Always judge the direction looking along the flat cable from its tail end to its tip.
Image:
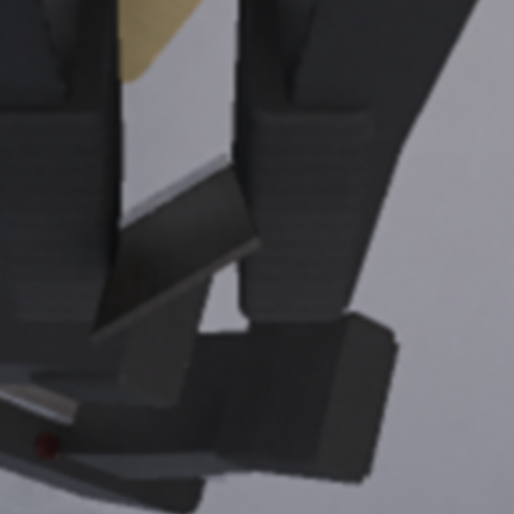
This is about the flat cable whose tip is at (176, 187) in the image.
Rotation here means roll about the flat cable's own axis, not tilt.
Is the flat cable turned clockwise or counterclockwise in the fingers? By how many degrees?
counterclockwise, 31 deg
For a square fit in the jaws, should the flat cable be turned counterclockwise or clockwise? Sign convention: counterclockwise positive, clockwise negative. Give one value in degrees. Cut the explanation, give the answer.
-31
